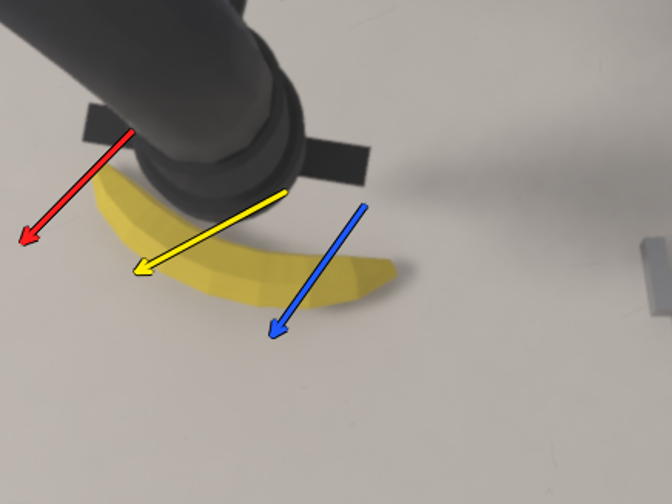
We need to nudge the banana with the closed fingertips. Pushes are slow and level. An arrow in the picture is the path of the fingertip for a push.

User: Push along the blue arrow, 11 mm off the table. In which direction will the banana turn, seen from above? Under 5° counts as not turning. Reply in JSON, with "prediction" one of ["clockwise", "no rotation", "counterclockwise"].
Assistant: {"prediction": "clockwise"}

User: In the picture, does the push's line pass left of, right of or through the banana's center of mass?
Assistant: Right of it

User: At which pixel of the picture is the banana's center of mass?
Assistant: (224, 254)

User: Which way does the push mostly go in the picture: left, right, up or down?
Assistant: down

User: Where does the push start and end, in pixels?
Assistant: From (364, 206) to (272, 335)
